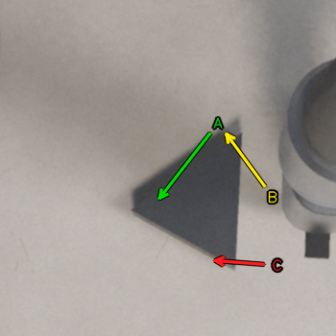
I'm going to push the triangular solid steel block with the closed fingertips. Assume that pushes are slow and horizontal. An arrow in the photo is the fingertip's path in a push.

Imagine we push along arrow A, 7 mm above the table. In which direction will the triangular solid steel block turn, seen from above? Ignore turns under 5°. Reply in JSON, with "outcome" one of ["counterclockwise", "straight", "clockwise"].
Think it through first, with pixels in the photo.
The push goes from (209, 133) to (159, 198).
In the photo, it goes mostly down.
The center of mass is at (203, 205).
The push's line passes left of the center of mass.
Pushing down, left of the center of mass, turns it counterclockwise.
Answer: {"outcome": "counterclockwise"}
